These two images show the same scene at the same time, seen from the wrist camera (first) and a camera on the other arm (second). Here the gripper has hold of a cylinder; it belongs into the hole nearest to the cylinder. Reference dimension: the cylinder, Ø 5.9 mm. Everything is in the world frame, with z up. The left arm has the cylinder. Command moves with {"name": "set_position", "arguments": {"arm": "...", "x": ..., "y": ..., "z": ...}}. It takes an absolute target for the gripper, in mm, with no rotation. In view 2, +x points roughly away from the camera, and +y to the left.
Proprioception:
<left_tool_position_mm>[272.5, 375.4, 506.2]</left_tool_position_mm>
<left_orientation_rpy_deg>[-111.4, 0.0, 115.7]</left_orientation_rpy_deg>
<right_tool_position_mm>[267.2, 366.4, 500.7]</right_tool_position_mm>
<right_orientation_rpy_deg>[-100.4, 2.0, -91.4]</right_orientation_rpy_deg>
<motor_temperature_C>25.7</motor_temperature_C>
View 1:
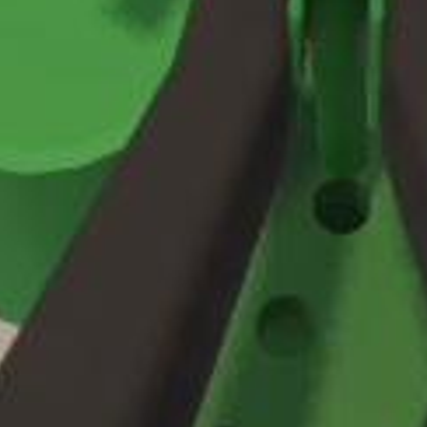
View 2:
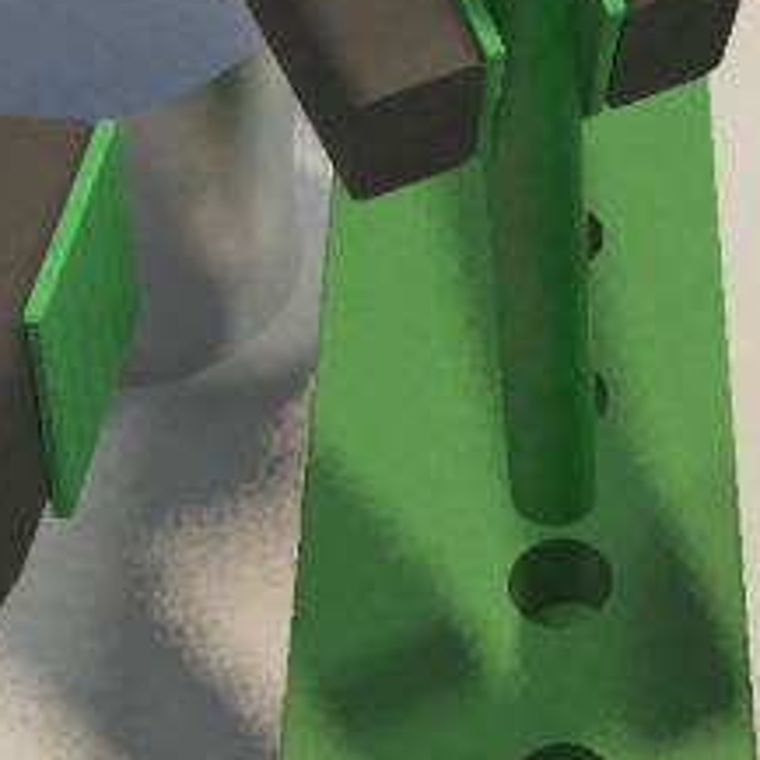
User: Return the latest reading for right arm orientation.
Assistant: [-100.4, 2.0, -91.4]
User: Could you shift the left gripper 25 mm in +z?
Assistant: {"name": "set_position", "arguments": {"arm": "left", "x": 272.5, "y": 375.4, "z": 531.2}}
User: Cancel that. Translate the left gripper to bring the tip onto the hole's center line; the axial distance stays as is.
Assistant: {"name": "set_position", "arguments": {"arm": "left", "x": 273.7, "y": 375.9, "z": 506.2}}
